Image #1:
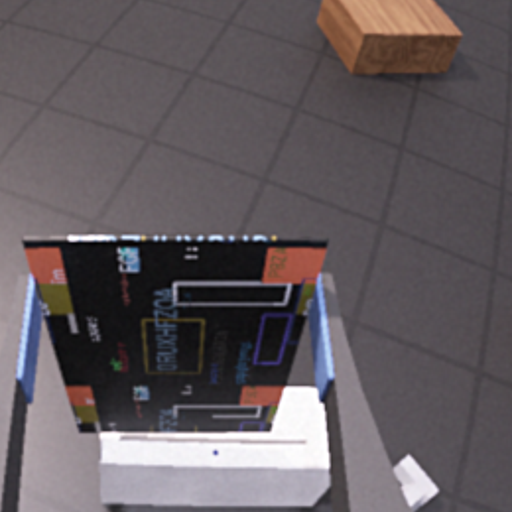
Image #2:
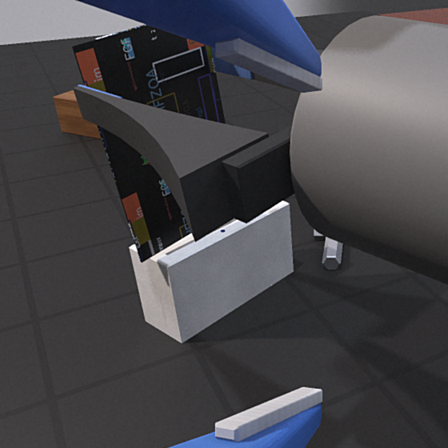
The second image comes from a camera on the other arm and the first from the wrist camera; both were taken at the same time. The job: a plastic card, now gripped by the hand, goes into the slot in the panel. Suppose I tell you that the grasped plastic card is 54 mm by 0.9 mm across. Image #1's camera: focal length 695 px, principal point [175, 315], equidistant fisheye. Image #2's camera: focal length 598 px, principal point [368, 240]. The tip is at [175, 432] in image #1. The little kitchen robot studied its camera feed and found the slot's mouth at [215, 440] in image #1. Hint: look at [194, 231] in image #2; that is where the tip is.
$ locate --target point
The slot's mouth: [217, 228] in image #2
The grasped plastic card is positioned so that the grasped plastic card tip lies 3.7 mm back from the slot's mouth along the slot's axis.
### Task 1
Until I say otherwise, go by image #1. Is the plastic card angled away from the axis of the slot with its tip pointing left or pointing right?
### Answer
right
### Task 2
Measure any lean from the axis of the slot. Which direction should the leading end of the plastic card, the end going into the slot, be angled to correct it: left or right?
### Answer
left
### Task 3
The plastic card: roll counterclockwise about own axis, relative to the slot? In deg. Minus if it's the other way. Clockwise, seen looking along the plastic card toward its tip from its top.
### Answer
0
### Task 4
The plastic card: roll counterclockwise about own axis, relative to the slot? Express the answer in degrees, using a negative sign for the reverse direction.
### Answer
0
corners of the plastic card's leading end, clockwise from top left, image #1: [84, 430], [266, 430], [266, 433], [84, 433]
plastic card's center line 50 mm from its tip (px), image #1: [175, 342]
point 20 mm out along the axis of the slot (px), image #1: [225, 412]
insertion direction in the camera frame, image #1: [-0.09, 0.53, 0.84]
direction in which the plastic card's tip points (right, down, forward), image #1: [0.00, 0.54, 0.84]
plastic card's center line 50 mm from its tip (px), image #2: [167, 122]
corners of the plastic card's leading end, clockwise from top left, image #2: [143, 260], [237, 205], [238, 205], [144, 261]
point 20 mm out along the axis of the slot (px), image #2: [211, 188]
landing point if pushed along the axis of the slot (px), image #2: [195, 238]
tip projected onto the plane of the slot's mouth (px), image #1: [174, 437]
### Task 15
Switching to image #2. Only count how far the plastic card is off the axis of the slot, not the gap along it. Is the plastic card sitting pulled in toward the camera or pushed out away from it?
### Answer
Pulled in toward the camera, 6.5 mm.
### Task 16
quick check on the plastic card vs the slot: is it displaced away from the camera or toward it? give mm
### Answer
toward the camera, 6.5 mm
